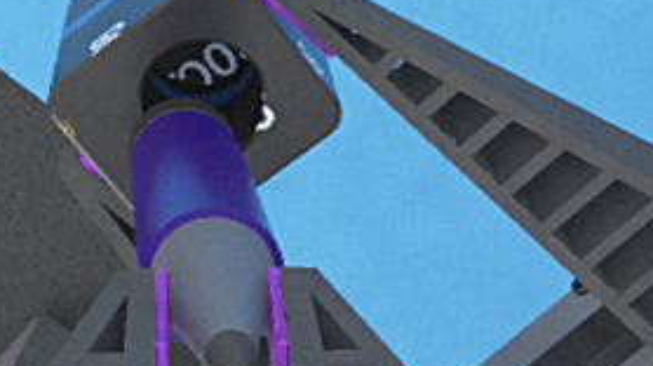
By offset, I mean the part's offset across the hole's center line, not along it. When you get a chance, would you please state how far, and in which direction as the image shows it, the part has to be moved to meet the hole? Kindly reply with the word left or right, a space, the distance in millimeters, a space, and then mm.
right 4.0 mm
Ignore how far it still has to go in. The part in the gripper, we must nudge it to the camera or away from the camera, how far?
To the camera, 7.3 mm.
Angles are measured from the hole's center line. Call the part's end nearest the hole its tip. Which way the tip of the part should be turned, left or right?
It should be turned to the right.
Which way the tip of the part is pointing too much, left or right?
It points too much to the left.
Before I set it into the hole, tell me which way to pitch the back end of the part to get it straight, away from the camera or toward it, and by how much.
Away from the camera by 8°
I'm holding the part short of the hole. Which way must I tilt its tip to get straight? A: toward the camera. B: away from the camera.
A
